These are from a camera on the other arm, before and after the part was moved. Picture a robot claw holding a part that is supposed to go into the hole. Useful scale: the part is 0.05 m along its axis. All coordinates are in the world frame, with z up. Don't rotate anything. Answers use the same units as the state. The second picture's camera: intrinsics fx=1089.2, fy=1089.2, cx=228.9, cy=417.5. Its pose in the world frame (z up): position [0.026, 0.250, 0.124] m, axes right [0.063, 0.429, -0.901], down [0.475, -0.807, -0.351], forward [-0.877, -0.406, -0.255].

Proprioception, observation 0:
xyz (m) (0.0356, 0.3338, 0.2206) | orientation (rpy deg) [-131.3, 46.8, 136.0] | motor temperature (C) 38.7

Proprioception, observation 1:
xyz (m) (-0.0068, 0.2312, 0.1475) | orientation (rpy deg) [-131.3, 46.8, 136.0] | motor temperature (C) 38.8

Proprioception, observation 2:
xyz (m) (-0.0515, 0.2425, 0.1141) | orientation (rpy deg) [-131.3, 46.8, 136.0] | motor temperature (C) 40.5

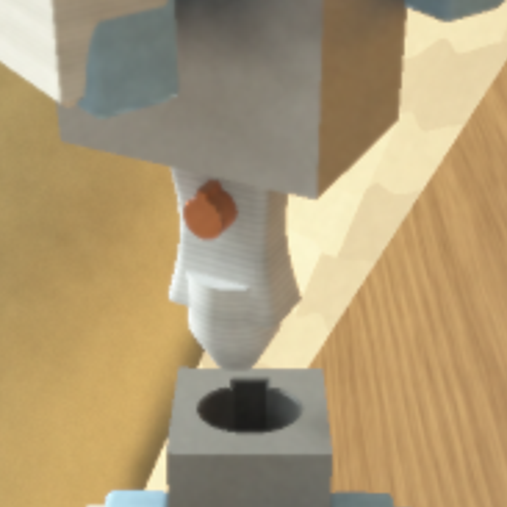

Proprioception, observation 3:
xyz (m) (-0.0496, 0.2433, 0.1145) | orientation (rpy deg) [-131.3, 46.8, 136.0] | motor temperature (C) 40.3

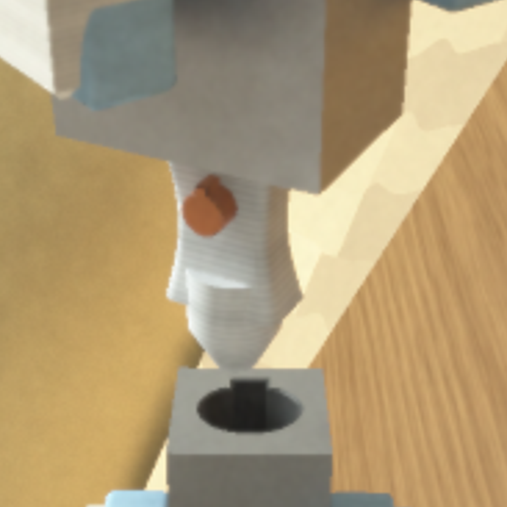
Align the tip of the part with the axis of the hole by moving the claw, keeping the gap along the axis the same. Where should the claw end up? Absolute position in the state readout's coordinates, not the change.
(-0.0517, 0.2439, 0.1133)
